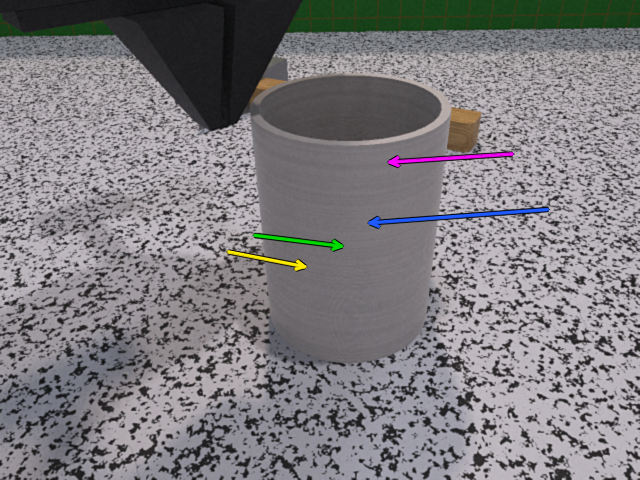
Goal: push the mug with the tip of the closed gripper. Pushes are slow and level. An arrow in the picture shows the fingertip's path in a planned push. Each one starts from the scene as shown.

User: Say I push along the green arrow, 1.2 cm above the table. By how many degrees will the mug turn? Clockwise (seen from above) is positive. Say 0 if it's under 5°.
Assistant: 21

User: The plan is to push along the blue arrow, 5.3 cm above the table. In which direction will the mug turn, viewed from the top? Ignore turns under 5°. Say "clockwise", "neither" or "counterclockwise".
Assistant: clockwise

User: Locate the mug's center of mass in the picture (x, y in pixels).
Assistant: [355, 222]
